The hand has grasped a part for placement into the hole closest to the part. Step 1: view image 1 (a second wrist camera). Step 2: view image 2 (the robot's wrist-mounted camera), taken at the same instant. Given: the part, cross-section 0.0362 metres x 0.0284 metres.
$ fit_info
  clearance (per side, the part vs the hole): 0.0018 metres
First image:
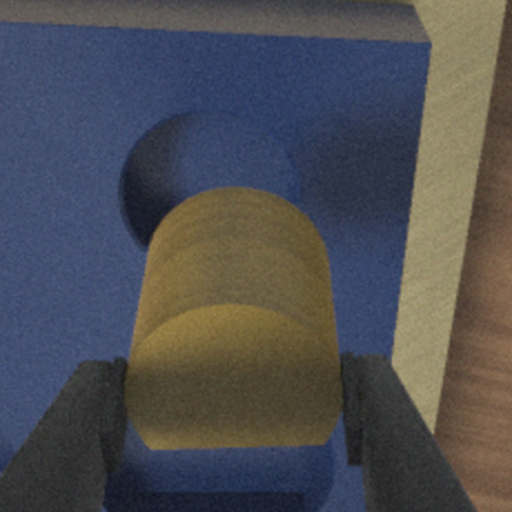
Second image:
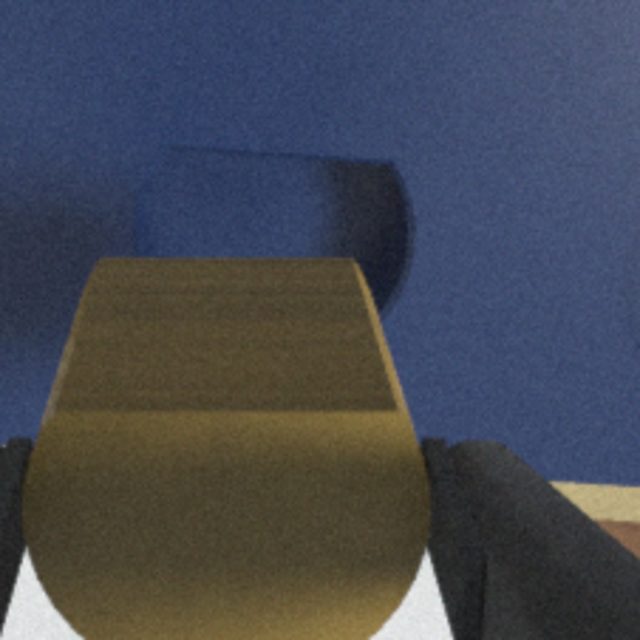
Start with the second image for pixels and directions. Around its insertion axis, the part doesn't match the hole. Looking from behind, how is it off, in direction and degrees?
Counter-clockwise by 4°
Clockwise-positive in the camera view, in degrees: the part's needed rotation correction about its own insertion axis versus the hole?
4°
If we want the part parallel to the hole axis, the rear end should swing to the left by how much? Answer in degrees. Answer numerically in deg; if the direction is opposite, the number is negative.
+1
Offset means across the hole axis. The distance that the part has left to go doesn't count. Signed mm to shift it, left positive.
-6 mm
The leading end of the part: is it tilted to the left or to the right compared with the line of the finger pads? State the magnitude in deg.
0 degrees
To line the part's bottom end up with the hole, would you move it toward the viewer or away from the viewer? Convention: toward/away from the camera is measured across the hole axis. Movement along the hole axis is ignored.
toward
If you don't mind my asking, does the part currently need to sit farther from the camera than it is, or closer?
closer
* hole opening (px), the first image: (211, 201)
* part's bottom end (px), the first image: (238, 272)
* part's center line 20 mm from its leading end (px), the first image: (237, 326)
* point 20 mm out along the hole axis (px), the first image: (210, 241)
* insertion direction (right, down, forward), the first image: [-0.08, -0.64, 0.77]
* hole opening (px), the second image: (272, 239)
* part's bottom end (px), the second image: (226, 339)
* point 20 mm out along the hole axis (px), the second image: (274, 285)
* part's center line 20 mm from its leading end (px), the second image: (226, 409)
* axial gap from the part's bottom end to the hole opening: 36 mm
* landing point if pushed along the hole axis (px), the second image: (232, 246)
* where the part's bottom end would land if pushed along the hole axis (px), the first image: (237, 195)
